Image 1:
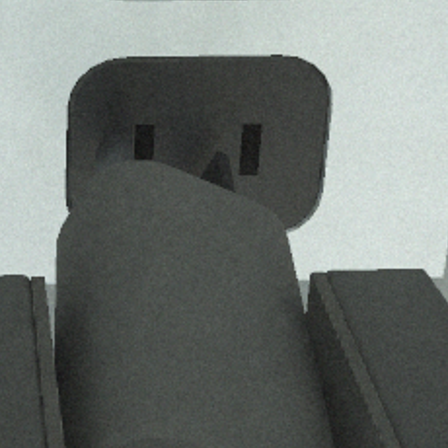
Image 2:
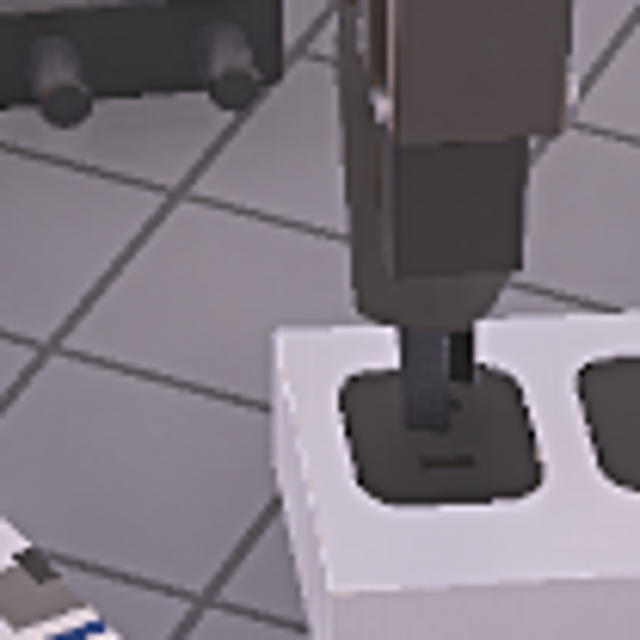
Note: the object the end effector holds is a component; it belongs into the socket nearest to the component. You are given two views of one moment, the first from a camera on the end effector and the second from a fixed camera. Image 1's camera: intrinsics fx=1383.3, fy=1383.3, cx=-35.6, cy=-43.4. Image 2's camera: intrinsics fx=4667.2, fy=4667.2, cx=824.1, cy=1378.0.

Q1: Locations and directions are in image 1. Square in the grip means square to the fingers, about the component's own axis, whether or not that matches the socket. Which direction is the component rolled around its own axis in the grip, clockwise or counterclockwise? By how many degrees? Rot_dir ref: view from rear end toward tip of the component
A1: clockwise, 24°
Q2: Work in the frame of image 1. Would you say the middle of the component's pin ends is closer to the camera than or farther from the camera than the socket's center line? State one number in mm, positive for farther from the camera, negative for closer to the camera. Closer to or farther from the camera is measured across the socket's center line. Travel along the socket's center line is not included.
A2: -2.1
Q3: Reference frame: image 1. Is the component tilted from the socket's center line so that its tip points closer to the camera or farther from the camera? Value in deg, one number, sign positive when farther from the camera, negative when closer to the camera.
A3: -2
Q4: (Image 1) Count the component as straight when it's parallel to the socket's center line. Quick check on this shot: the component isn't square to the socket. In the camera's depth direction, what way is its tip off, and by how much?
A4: Toward the camera, 2°
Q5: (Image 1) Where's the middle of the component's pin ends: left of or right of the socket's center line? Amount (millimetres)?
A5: left, 4.0 mm
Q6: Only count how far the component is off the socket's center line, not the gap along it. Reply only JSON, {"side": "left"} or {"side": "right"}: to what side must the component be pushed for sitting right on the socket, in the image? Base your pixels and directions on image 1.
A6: {"side": "right"}
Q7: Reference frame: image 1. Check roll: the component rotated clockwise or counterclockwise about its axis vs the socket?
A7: clockwise
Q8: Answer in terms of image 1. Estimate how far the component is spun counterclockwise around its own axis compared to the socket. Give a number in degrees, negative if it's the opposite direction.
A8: -24
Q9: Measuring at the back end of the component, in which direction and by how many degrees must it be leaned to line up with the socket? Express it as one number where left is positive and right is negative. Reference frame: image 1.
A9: -6°
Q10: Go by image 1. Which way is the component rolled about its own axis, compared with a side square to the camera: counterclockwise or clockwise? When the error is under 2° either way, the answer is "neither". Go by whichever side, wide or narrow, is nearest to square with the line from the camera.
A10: clockwise
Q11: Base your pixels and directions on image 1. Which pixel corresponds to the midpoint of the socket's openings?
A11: [197, 150]
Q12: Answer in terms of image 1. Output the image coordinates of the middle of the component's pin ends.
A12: [161, 151]
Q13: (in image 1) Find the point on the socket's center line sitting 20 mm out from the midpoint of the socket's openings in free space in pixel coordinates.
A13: [229, 247]
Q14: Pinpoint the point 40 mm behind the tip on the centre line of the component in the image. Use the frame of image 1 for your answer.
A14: [186, 396]
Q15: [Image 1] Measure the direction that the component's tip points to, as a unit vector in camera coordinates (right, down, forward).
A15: [0.07, -0.44, 0.90]
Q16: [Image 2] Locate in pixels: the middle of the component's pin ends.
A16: [441, 405]
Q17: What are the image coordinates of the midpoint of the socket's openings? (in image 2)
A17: [440, 434]
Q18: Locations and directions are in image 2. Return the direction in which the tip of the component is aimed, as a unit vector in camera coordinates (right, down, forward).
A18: [0.00, 0.74, 0.68]
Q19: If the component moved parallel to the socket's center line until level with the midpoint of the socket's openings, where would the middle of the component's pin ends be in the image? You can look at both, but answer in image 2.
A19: [441, 414]
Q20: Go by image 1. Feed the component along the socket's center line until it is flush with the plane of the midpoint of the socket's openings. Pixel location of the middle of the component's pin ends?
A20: [160, 145]
